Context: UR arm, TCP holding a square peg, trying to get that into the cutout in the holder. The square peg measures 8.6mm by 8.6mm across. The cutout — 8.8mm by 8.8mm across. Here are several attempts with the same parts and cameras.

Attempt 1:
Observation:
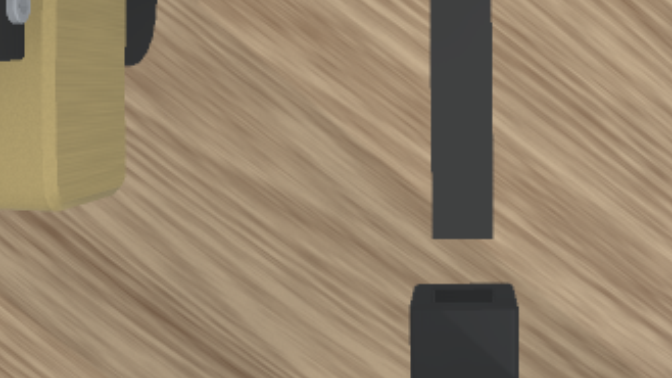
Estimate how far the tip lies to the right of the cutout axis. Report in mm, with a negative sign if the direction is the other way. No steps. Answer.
0.0
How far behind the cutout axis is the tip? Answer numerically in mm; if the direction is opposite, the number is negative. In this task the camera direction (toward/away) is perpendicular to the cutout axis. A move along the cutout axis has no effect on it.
0.0
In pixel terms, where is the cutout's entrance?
[463, 294]
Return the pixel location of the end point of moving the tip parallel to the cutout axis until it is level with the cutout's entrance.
[463, 294]
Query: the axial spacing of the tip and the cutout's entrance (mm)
9.1 mm

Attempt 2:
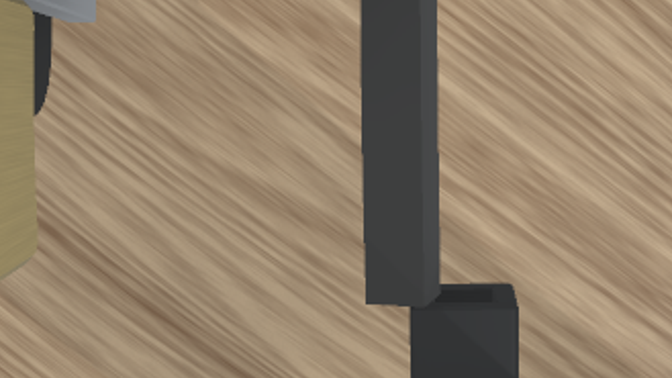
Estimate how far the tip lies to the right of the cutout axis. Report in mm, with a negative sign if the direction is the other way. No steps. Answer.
-8.7
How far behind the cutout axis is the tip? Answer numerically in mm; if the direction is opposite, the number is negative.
-2.6
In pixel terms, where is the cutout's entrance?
[463, 294]
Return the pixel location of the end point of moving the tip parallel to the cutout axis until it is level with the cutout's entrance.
[404, 299]
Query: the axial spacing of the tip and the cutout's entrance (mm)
0.1 mm

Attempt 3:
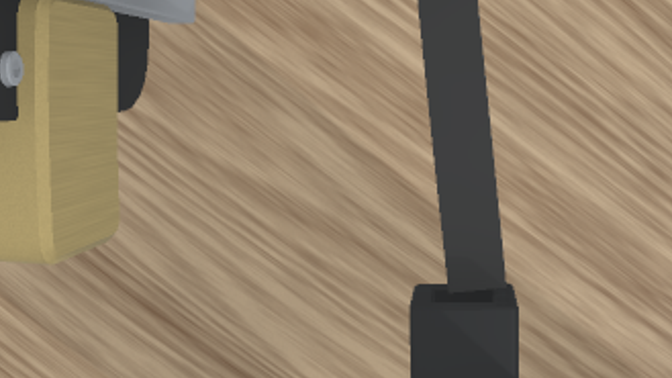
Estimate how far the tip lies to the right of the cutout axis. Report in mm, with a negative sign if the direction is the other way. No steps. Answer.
2.1
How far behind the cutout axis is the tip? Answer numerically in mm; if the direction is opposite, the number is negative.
4.6
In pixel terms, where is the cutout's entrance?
[463, 294]
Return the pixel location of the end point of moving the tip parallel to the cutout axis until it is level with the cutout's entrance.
[477, 287]
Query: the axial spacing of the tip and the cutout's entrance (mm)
0.7 mm

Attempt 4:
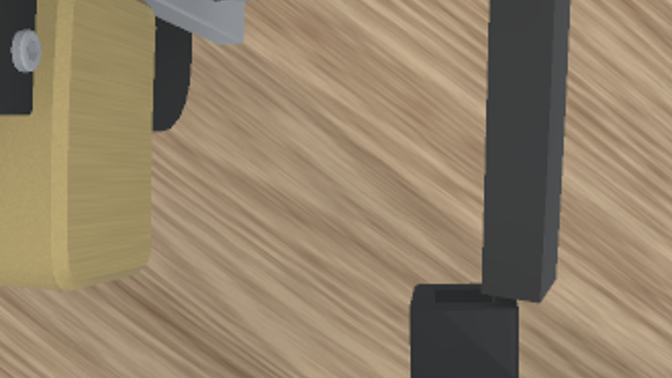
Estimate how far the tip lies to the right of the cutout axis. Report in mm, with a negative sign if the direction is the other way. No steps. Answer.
8.1
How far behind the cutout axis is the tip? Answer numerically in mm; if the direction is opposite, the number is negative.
-3.0
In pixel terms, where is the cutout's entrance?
[463, 294]
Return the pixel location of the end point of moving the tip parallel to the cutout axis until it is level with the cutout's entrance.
[519, 298]
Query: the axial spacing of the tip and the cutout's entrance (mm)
1.9 mm
